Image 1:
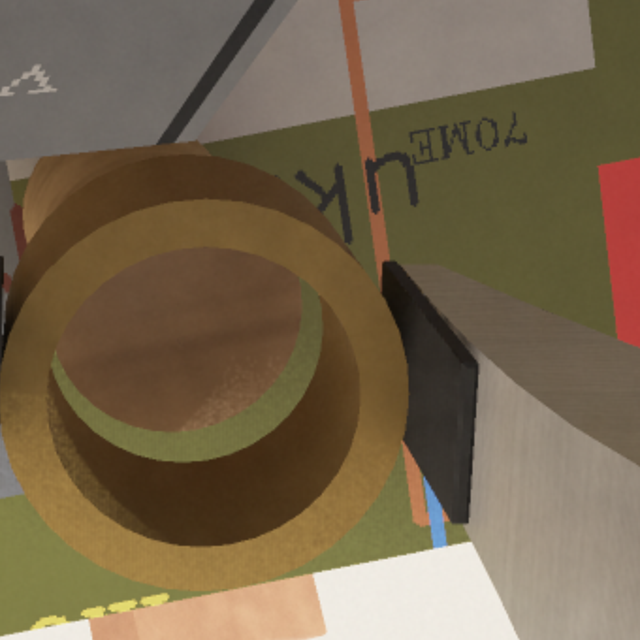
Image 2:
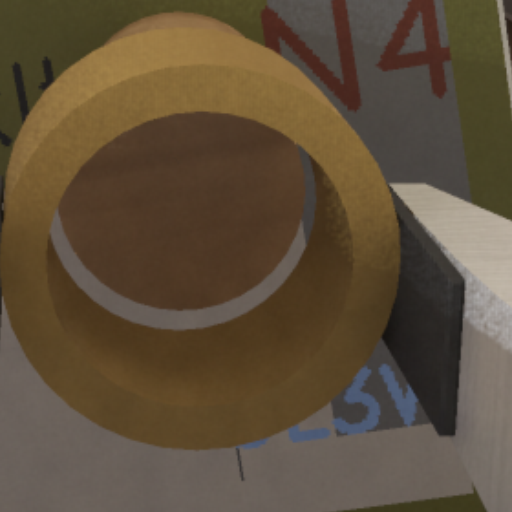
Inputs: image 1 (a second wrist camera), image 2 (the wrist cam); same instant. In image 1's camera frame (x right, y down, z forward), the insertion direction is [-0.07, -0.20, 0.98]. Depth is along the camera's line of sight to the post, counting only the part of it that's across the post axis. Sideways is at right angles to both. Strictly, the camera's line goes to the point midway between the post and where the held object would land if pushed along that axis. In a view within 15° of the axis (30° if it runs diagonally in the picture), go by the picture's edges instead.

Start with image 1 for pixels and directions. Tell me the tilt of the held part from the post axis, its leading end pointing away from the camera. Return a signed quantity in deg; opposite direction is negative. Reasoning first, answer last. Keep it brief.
Leading end at (184, 331)
10 mm back along its center line: (194, 367)
If it were straight, that would be at (203, 368)
The difference has a component of 5.5 px towards the camera
At about 11.84 px/mm, that's 5.5 / 11.84 = 0.5 mm
Its back end leans asin(0.5 / 10) = 3° that way, so its leading end points away from the camera
=> 3
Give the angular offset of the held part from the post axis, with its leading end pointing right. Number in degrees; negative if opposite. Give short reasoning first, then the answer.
Leading end at (184, 331)
10 mm back along its center line: (194, 367)
If it were straight, that would be at (203, 368)
The difference has a component of 7.6 px left
At about 12.54 px/mm, that's 7.6 / 12.54 = 0.6 mm
Its back end leans asin(0.6 / 10) = 3° that way, so its leading end points right
=> 3
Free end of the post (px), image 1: (176, 311)
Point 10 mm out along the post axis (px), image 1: (194, 346)
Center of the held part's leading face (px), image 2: (180, 201)
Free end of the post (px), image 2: (179, 191)
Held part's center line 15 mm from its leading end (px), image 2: (196, 250)
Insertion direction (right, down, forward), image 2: [0.08, -0.18, 0.98]
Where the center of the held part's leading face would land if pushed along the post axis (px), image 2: (180, 188)
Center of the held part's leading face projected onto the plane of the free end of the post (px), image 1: (176, 314)
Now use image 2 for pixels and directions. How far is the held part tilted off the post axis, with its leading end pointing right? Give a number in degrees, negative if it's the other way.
-4
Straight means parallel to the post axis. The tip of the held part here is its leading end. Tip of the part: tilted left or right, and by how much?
Left by 4°
